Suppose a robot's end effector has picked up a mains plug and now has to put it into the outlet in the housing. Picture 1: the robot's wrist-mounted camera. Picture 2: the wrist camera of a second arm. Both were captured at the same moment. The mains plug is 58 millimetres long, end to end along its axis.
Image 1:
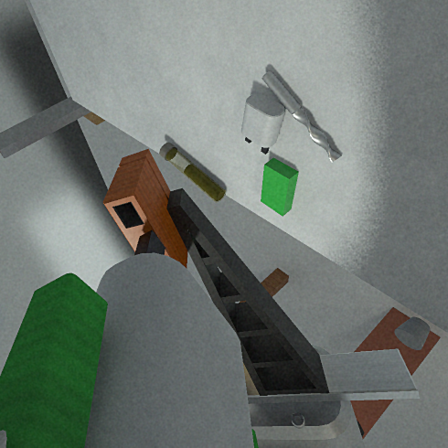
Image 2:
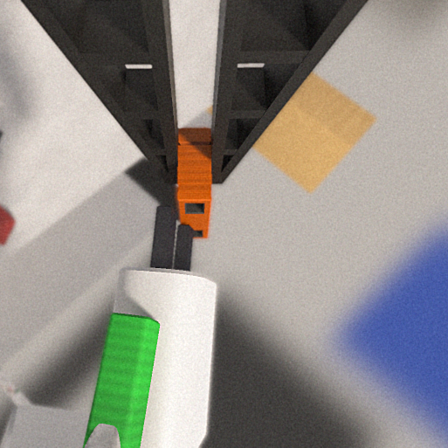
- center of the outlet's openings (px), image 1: x=146, y=245
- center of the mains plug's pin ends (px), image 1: x=175, y=269
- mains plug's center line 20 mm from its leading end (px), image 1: x=169, y=330
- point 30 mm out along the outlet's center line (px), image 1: x=122, y=355
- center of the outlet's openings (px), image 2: x=194, y=222
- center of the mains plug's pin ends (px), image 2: x=177, y=217
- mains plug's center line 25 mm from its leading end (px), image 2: x=168, y=308
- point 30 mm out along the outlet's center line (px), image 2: x=194, y=323
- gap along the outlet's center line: 2 mm
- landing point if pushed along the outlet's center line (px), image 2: x=177, y=211
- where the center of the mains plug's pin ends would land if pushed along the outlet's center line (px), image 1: x=176, y=264

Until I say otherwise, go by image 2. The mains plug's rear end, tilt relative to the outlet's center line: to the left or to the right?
left

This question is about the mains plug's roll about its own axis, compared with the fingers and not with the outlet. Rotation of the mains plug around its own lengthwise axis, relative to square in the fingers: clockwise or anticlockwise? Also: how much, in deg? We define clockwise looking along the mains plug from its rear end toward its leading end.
0°

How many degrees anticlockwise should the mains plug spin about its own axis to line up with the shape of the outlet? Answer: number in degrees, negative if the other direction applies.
-11

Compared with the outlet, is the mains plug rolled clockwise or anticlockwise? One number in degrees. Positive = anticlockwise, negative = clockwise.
+11

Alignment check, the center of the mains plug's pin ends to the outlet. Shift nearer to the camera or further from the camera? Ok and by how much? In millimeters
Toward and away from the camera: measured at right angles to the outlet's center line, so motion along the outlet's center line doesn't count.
9 mm further

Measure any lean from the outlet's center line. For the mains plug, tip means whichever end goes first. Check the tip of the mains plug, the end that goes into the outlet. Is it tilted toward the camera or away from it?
Toward the camera

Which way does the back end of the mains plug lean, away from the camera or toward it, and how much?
Away from the camera, 8 degrees.
